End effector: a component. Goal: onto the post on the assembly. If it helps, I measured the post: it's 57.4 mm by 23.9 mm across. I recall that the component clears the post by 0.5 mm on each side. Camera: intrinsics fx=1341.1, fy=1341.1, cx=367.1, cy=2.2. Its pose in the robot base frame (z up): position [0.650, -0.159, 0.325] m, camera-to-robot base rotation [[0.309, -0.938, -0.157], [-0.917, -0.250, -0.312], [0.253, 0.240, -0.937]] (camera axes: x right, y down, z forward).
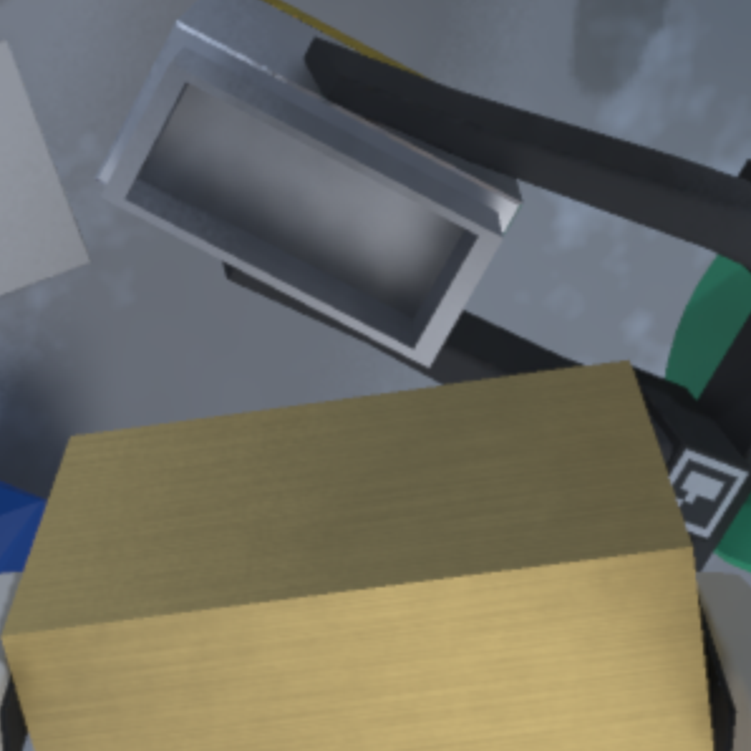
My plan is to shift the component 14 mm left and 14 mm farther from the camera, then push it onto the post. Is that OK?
No. That move goes the wrong way. Tilt the component's back end 3.0° left and 8.1° closer to the camera, pivoting on its leading end. Twist it 36.9° clockwise, as seen from its back end. Move the component 14 mm left and 14 mm closer to the camera. Then slide it straight on.

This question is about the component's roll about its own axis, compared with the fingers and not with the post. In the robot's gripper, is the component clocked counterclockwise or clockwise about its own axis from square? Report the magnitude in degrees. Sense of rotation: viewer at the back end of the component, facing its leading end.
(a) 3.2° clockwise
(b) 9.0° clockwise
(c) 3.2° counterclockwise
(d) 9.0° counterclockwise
d

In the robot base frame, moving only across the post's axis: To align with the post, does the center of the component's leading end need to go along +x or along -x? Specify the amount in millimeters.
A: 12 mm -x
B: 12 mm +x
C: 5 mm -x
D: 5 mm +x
B

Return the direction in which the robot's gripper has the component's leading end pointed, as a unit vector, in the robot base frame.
[0.13, -0.22, -0.97]

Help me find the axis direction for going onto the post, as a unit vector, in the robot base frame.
[0.00, -0.30, -0.95]

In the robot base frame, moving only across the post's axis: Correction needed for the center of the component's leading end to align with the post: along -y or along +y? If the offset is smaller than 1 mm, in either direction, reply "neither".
+y
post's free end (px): (301, 217)
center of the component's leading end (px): (367, 506)
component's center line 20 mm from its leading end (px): (367, 637)
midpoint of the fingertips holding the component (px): (367, 597)
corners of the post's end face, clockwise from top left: (169, 62), (503, 238), (428, 367), (100, 196)
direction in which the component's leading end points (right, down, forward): [0.00, -0.30, 0.95]
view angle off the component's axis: 37.9°
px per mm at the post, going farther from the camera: 6.3
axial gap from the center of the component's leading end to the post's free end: 55 mm
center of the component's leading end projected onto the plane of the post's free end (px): (379, 318)
